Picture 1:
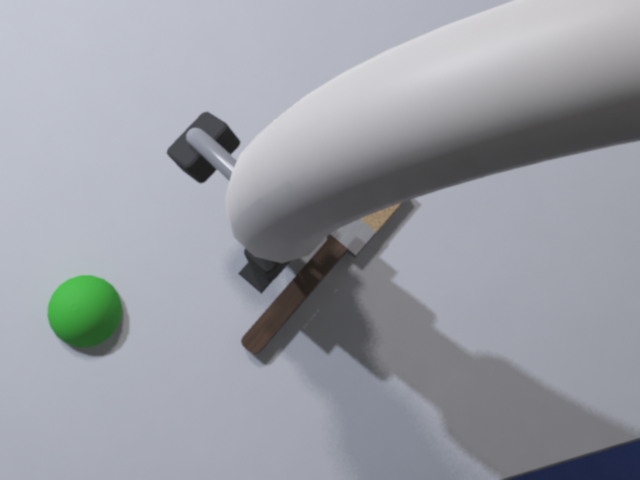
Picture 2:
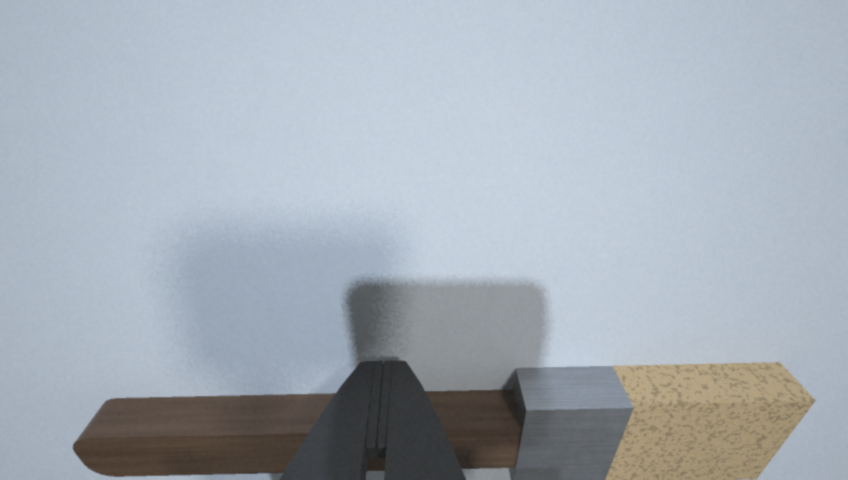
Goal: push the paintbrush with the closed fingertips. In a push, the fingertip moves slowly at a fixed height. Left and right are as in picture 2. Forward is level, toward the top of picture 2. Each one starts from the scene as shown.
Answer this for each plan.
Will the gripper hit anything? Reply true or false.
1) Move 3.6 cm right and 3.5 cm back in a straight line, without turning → true
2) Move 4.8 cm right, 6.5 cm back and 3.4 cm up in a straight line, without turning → false
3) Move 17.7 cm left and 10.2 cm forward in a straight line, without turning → true
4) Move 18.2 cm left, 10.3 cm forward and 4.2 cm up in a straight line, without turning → false
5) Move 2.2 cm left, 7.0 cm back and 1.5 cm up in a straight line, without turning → true
